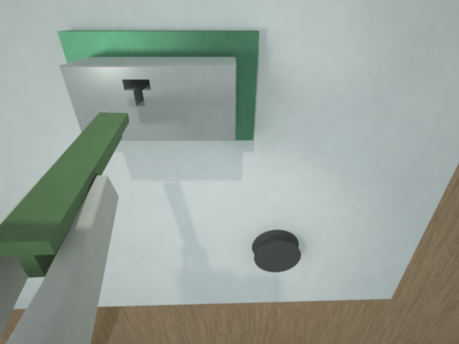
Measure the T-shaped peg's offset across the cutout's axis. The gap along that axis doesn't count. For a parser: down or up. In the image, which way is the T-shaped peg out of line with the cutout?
down
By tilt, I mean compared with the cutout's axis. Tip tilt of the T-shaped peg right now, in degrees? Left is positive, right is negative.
+6°
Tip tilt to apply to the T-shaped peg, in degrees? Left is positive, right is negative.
-6°
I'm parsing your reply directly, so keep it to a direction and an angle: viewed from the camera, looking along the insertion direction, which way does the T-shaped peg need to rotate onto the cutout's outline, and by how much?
counterclockwise 4°
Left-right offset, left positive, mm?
9 mm
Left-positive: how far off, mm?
9 mm
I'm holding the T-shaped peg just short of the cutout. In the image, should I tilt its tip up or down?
Down
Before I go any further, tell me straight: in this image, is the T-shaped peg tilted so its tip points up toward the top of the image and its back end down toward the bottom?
Yes
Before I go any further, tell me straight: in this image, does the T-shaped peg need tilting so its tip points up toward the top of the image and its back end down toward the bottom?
No
